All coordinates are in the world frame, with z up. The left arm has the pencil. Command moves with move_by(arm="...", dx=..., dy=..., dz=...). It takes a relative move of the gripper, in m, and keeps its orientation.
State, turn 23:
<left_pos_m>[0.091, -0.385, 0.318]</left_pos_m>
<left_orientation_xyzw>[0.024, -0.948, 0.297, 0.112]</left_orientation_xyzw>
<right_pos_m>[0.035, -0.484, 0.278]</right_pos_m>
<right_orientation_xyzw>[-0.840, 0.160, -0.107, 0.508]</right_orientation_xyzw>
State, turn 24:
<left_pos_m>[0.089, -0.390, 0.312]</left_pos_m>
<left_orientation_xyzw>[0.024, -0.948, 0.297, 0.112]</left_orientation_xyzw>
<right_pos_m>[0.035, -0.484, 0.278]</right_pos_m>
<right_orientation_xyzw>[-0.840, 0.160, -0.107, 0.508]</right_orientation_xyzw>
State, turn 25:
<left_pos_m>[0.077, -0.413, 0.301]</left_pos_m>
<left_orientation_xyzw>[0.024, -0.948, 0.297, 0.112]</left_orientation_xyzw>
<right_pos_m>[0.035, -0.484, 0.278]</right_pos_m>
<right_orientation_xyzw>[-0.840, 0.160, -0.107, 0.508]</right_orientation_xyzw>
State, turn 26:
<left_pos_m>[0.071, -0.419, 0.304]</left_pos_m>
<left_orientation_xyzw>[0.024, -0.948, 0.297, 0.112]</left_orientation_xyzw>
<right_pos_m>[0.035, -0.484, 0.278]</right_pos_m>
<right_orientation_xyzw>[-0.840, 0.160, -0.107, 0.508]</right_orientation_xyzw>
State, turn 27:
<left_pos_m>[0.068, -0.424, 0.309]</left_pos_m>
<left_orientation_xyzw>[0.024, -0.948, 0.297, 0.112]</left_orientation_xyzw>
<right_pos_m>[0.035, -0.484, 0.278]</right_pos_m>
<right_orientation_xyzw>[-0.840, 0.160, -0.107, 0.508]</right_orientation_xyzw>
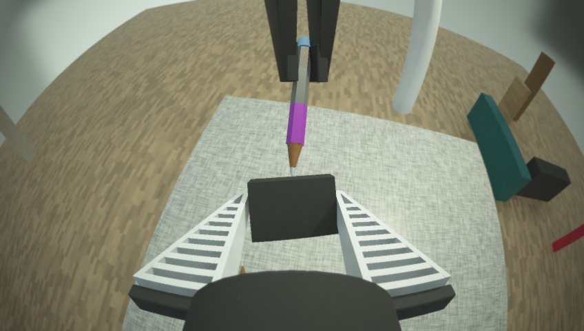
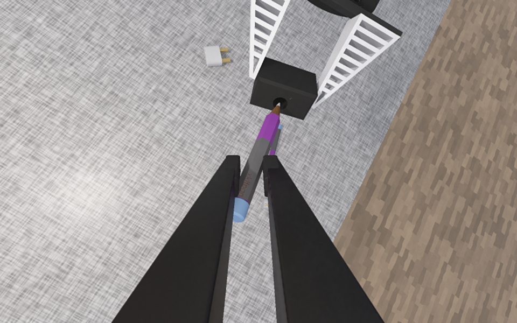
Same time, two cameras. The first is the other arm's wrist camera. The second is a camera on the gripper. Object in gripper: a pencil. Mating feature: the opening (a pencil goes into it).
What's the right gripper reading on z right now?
0.278
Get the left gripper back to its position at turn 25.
move_by(arm="left", dx=0.009, dy=0.011, dz=-0.008)
